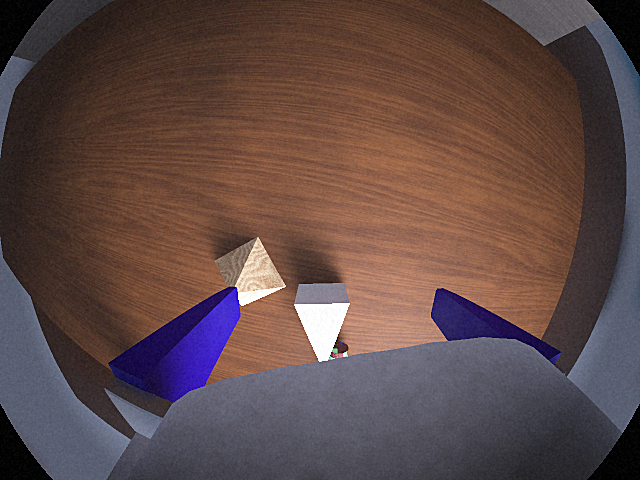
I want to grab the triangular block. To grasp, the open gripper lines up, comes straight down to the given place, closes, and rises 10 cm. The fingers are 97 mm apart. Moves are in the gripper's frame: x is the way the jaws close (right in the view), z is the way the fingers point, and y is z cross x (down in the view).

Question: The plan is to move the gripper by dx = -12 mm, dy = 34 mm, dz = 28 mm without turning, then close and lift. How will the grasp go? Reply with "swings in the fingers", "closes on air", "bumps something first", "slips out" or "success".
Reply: closes on air

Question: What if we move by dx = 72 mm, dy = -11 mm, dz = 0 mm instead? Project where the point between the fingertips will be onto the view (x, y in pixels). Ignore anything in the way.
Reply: (472, 280)

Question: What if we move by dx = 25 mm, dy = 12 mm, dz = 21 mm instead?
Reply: (378, 306)
